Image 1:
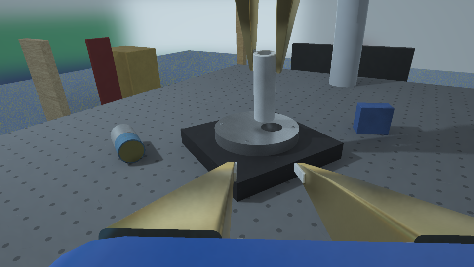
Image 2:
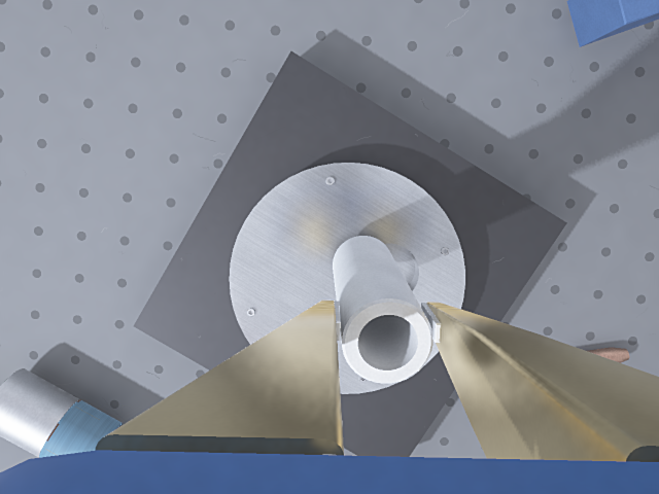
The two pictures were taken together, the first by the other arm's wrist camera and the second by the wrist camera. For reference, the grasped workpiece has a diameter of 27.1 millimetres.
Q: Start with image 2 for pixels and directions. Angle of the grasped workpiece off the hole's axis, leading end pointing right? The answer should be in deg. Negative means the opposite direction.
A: -2
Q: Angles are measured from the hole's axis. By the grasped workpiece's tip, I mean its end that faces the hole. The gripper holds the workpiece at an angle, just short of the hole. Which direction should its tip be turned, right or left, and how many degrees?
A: Right, 2 degrees
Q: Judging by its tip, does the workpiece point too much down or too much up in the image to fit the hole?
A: up
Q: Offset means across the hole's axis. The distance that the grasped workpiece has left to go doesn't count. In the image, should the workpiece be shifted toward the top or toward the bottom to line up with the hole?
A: Toward the bottom
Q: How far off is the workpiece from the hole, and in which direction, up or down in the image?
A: 5.4 mm up
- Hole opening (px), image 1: (271, 127)
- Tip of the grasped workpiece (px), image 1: (264, 117)
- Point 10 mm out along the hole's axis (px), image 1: (271, 119)
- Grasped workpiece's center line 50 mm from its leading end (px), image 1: (264, 81)
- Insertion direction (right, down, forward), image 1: [0.02, 0.91, 0.42]
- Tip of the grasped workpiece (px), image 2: (362, 265)
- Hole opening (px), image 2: (389, 273)
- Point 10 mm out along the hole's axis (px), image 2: (391, 277)
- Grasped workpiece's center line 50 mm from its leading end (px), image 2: (375, 303)
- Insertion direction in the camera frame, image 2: [0.01, -0.14, 0.99]
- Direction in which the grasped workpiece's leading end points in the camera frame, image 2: [-0.01, -0.23, 0.97]
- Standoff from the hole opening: 9.1 mm
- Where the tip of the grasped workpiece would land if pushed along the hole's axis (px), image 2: (361, 261)
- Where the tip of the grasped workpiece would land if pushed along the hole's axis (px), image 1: (264, 123)
